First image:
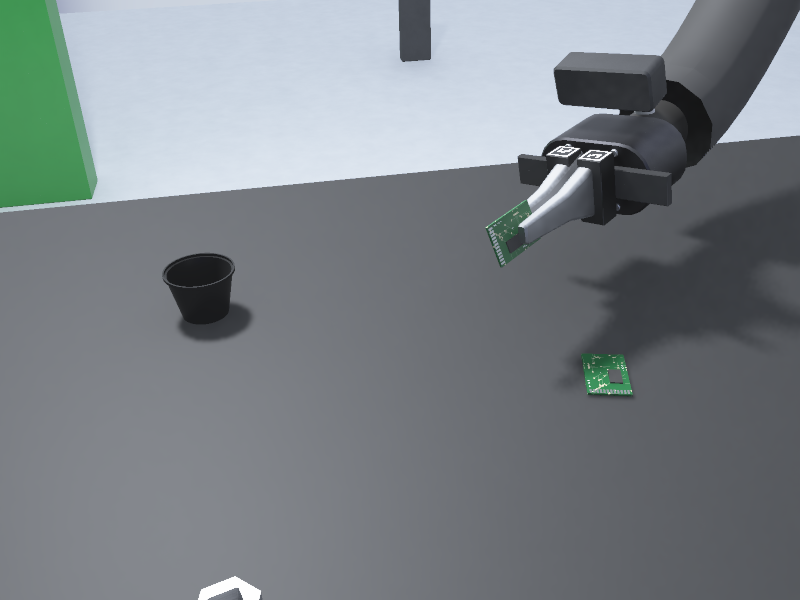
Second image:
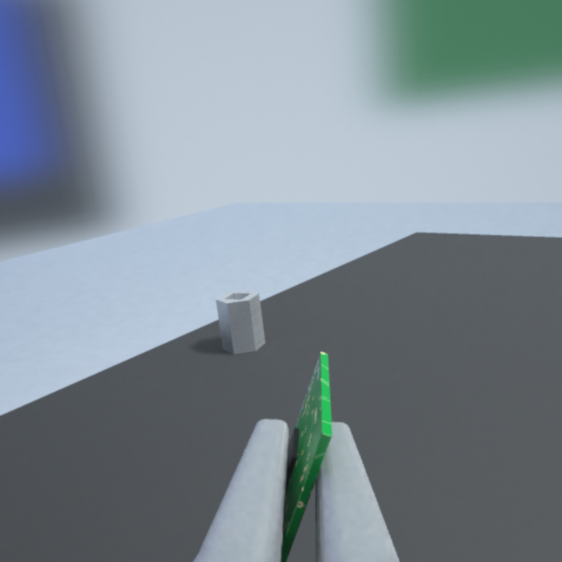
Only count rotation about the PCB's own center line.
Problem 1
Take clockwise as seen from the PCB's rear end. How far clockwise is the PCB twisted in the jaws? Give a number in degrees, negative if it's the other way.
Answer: +16

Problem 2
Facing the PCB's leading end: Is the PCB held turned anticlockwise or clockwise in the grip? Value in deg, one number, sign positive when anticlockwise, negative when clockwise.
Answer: +16

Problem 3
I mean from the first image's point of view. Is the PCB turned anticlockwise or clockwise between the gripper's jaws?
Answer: anticlockwise

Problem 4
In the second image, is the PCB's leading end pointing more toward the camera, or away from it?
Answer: away
